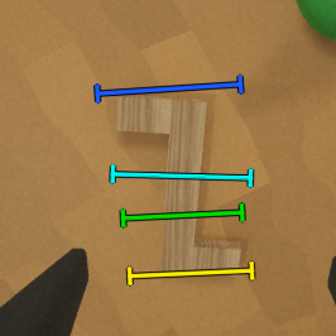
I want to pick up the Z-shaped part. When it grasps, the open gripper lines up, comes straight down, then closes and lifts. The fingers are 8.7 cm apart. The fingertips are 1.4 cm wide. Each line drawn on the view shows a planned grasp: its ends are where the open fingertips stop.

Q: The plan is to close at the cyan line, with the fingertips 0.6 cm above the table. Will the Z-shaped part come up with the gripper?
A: Yes
